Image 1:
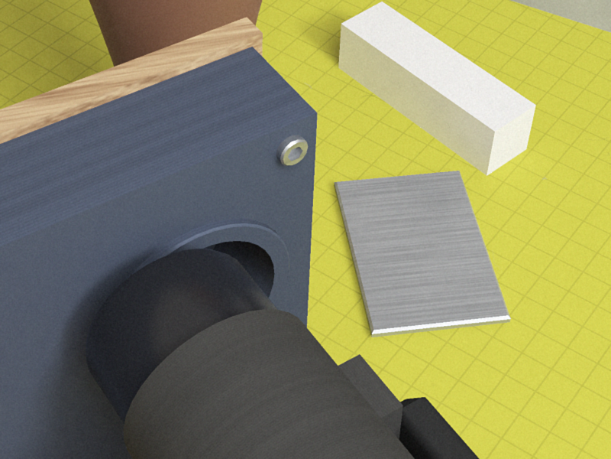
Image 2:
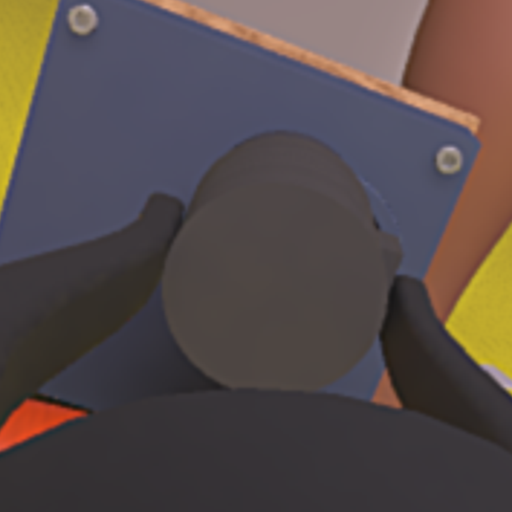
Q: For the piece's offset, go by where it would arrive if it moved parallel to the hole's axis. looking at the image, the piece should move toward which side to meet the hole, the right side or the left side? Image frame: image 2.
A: the right side
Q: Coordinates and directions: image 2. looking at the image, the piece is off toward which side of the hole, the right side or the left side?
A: the left side
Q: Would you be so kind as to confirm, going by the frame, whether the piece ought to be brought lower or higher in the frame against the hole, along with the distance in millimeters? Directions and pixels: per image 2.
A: Lower, 12 mm
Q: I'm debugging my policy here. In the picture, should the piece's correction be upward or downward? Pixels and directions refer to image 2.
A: Downward
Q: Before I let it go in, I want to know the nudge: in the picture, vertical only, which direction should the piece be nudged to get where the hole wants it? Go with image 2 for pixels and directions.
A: Down
